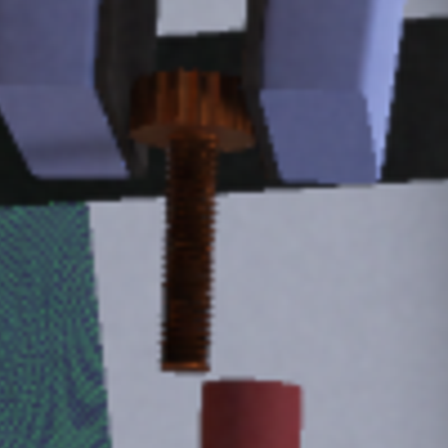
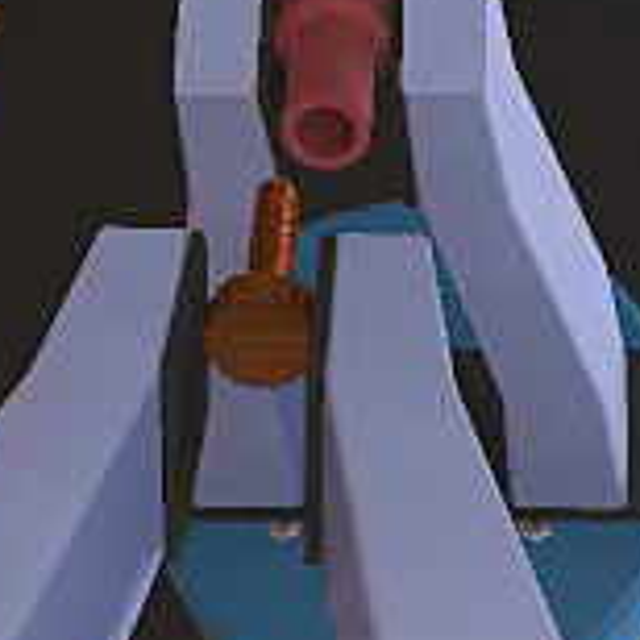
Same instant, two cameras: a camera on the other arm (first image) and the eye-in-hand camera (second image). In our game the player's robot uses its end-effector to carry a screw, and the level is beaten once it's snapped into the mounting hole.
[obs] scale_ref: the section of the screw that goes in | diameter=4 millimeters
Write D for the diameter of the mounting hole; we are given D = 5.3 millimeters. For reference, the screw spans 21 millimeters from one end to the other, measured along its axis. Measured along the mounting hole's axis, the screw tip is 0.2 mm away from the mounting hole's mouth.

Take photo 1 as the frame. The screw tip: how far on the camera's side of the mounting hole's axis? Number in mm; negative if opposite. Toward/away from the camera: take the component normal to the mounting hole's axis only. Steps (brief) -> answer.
Photo 1: tip at [184, 370], mounting hole at [252, 385]
Photo 2: tip at [278, 195], mounting hole at [325, 132]
Let g be the gap along the axis, d the offset away from photo 1's camera, and s the offset to the right in photo 1
s ≈ -5.1 mm
In photo 1 it looks 0.9 mm out along the axis: 0.99 g - 0.12 d = 0.9
In photo 2 it looks 5.9 mm out along the axis: 0.55 g - 0.82 d - 0.17 s = 5.9
Solving: g = 0.2 mm, d = -6.0 mm
Final answer: +6.0
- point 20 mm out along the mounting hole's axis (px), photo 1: [262, 127]
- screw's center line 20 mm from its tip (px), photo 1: [194, 102]
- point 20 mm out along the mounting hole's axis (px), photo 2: [314, 269]
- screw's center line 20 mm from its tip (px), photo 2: [262, 335]
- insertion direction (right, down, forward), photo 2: [0.02, -0.61, 0.80]
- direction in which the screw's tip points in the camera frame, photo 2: [0.02, -0.61, 0.80]
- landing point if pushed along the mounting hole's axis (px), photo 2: [278, 194]
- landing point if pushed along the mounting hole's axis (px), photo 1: [184, 372]
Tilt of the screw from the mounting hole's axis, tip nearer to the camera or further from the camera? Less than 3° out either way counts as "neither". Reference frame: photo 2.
neither
